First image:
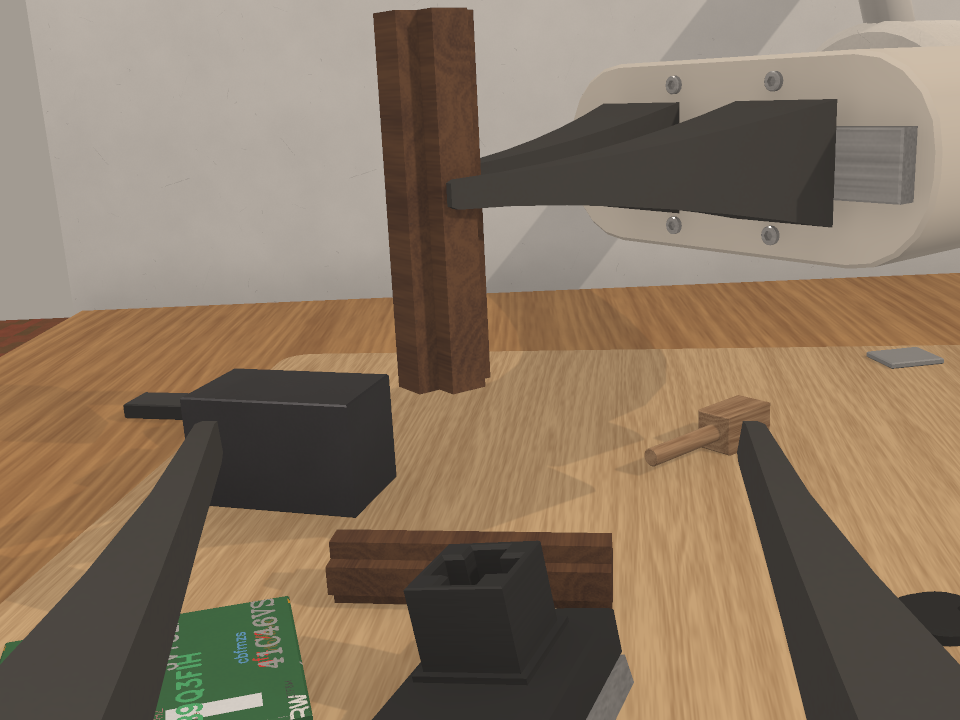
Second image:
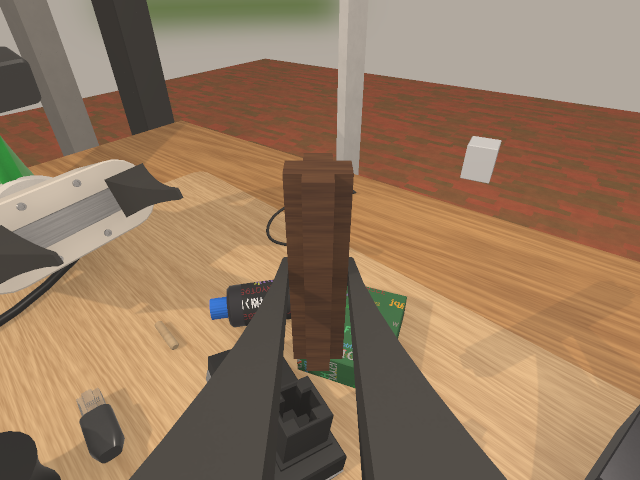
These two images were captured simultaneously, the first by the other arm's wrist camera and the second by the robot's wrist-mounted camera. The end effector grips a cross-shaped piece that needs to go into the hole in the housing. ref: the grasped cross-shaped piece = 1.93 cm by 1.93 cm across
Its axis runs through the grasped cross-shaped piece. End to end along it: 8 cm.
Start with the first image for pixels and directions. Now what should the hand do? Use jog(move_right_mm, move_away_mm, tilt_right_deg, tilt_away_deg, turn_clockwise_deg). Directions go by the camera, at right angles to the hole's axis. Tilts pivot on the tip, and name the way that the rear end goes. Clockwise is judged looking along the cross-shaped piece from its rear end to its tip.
jog(-3.0, -5.7, -9, 4, -31)
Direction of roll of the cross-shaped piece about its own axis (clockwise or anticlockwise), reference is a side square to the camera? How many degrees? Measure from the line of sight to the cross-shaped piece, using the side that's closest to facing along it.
33.1 degrees anticlockwise
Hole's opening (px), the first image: (473, 563)
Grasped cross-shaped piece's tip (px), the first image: (445, 382)
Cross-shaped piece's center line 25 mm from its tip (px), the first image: (438, 273)
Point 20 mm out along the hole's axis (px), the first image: (454, 482)
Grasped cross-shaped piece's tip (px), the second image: (318, 350)
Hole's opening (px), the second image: (298, 403)
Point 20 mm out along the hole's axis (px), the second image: (303, 374)
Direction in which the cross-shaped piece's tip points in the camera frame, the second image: [0.00, 0.81, 0.58]
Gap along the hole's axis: 42 mm
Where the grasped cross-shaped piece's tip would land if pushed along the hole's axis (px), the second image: (305, 414)
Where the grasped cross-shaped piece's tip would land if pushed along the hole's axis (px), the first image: (483, 552)
